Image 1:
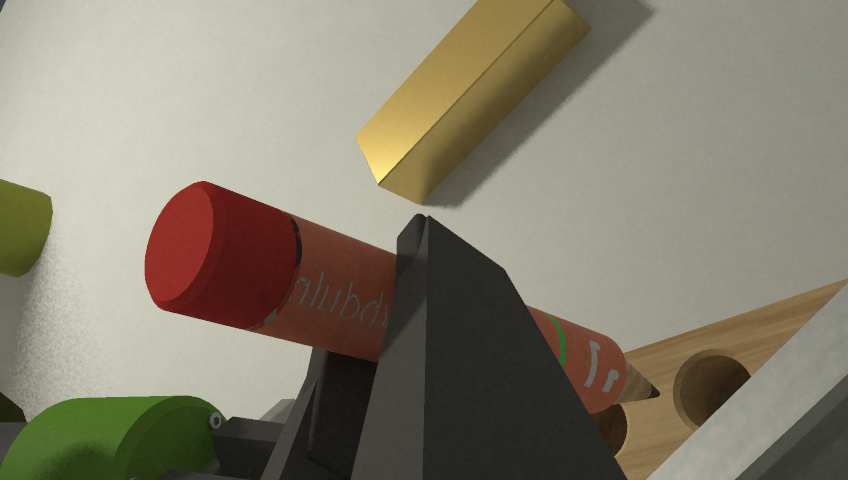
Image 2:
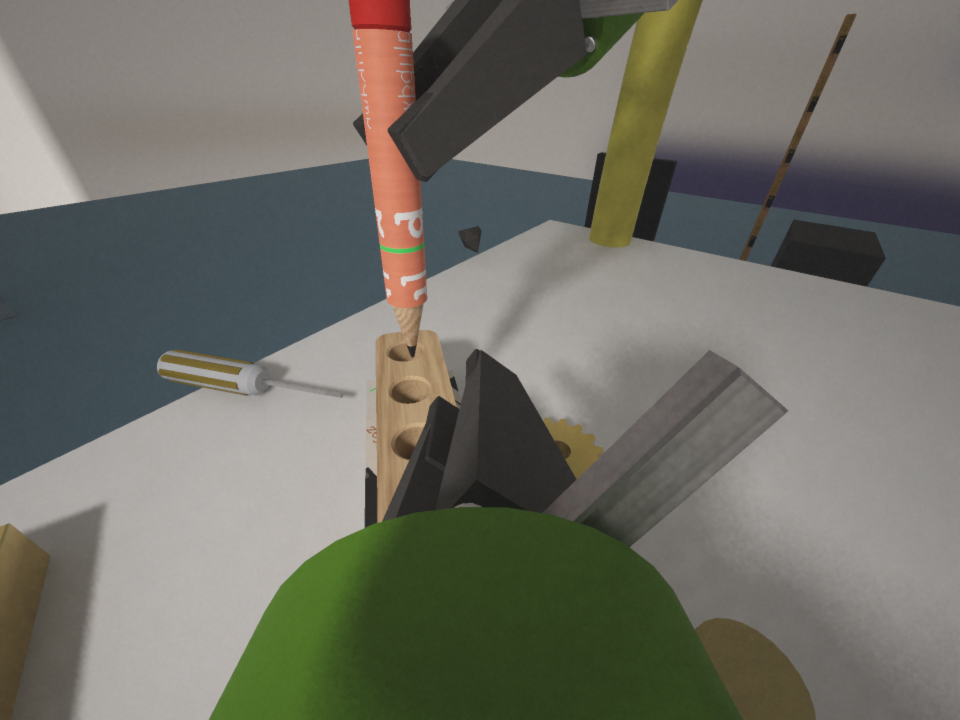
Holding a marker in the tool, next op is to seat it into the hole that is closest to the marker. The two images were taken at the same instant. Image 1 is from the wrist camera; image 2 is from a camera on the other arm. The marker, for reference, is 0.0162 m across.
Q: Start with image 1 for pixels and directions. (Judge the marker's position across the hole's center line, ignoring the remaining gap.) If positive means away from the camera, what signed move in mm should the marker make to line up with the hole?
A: -2.4 mm
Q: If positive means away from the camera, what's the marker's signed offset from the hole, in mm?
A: +2.4 mm
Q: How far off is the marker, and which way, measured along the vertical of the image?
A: 4.7 mm toward the bottom
